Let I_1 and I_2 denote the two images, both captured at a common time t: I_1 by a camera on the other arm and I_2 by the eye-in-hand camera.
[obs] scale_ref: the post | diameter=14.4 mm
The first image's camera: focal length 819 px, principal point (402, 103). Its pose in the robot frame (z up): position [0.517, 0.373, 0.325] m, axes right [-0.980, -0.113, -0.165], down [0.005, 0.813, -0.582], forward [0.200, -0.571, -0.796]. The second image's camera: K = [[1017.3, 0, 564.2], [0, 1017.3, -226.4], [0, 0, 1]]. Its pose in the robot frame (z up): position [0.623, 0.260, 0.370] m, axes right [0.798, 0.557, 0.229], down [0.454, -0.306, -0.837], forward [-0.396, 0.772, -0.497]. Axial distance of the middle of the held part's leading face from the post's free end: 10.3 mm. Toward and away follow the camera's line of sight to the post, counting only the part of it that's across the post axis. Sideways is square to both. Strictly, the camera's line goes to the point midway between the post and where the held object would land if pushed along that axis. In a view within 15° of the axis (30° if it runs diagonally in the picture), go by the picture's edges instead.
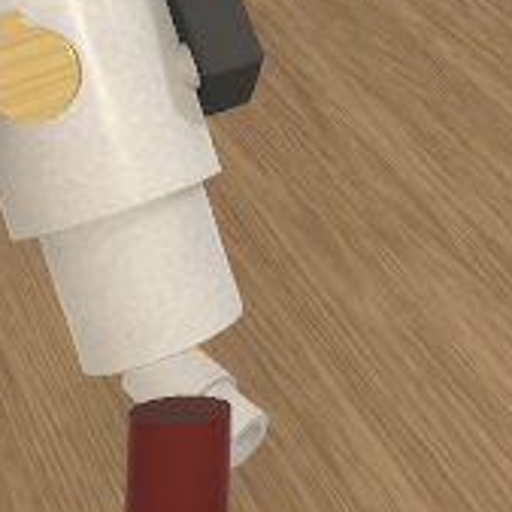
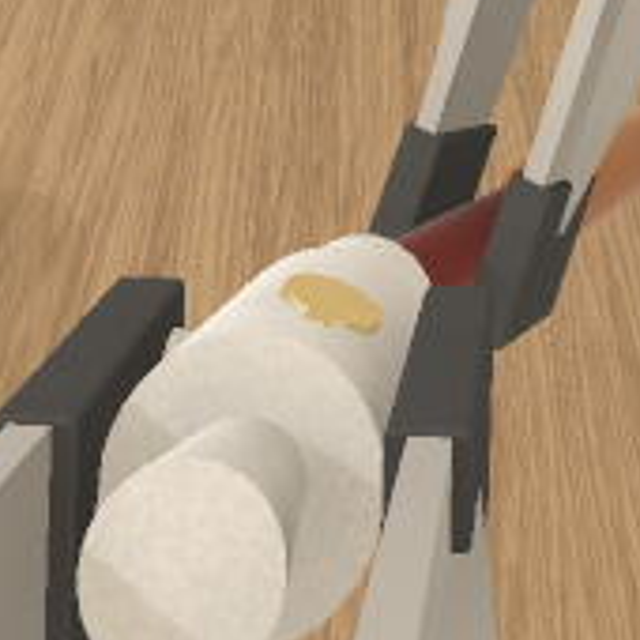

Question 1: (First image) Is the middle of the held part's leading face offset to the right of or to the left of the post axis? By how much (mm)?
Left, 2 mm
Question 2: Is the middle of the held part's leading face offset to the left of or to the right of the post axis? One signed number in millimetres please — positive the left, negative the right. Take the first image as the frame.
+2
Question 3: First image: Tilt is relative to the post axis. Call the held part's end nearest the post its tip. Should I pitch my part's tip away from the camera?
No.
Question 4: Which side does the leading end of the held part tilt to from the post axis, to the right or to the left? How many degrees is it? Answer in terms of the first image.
Right, 19°
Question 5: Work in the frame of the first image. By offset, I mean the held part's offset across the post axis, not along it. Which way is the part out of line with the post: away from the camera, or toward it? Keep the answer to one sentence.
It is out of line toward the camera.
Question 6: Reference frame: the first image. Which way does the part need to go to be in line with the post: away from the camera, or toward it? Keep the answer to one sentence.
It needs to go away from the camera.
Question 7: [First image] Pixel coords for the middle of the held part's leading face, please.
(166, 338)
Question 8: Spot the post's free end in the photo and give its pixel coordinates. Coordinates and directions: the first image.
(180, 409)
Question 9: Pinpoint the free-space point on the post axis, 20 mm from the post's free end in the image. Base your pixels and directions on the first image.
(185, 268)
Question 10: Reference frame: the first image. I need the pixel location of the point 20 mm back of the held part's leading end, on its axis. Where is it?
(121, 206)
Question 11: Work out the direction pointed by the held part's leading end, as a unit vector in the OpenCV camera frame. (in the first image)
[0.30, 0.95, 0.05]
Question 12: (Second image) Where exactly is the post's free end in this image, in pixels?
(382, 297)
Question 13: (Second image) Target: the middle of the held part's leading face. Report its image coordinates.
(360, 314)
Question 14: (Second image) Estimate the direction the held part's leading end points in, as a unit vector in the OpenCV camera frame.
[0.03, 0.20, 0.98]
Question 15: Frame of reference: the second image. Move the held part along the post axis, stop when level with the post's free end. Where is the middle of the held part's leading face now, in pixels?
(395, 294)
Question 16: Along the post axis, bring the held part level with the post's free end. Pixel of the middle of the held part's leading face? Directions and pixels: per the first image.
(163, 412)
